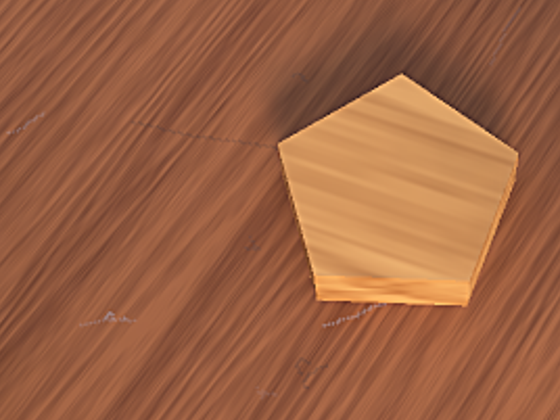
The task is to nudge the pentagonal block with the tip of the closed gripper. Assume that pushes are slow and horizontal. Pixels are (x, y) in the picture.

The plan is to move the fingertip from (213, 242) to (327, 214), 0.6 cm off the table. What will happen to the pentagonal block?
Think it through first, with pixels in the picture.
In the picture, it goes mostly right.
The center of mass is at (396, 197).
The push's line passes through the center of mass.
Pushing right, through the center of mass, slides it with almost no turn.
Answer: It slides along with almost no turn.
